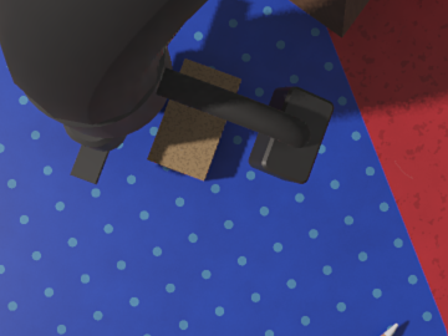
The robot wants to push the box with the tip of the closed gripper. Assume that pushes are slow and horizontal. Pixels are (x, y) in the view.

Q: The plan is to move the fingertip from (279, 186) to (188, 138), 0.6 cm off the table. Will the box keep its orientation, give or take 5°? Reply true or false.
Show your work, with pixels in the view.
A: In the view, it goes mostly left.
The center of mass is at (194, 120).
The push's line passes below the center of mass.
Pushing left, below the center of mass, turns it clockwise.
Answer: false
